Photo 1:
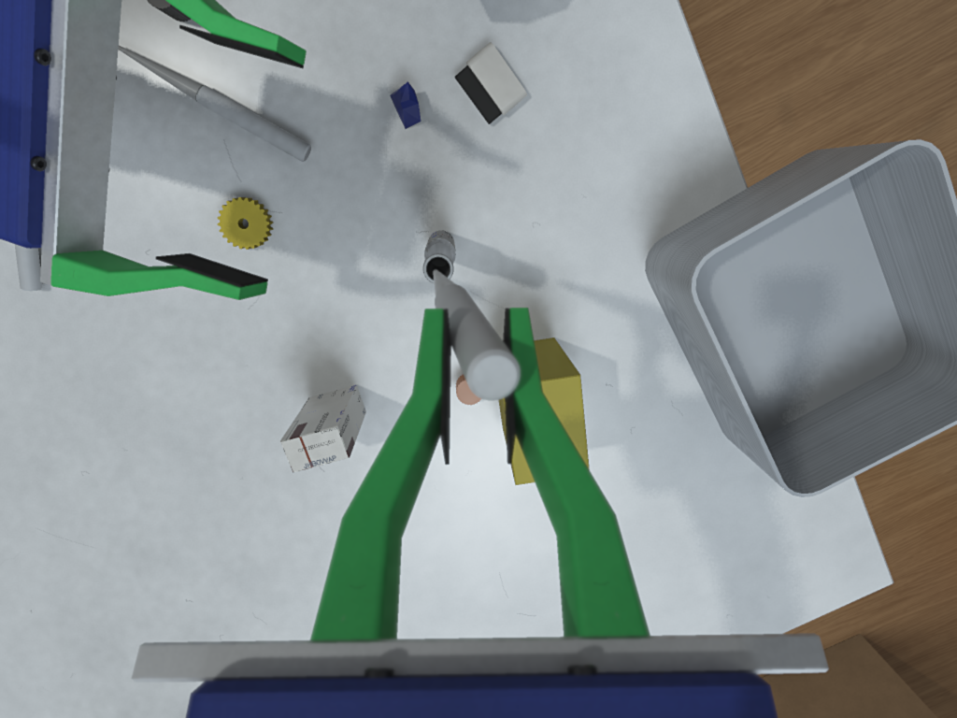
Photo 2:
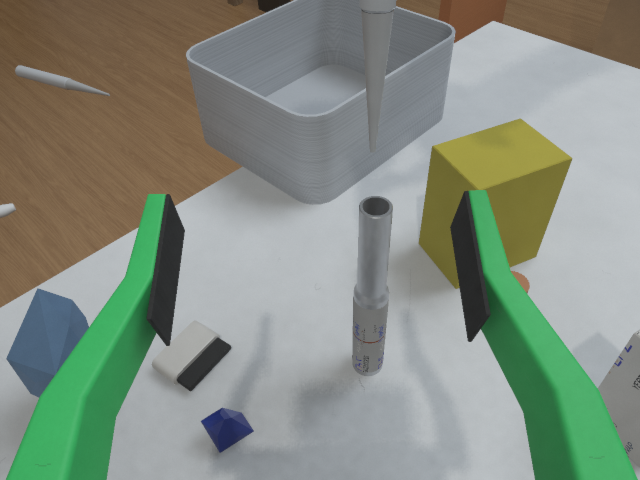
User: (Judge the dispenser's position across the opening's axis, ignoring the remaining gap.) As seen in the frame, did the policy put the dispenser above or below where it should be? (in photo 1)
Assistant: Above
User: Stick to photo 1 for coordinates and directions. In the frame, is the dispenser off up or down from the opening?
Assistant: up
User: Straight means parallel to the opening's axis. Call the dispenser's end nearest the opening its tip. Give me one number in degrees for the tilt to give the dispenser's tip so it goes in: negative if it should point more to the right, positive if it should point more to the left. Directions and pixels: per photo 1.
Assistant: -7°
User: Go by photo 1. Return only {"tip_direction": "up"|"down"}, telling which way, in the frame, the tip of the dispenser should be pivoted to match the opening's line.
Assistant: {"tip_direction": "down"}
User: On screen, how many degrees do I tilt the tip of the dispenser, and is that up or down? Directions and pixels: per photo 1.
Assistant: 2°, down
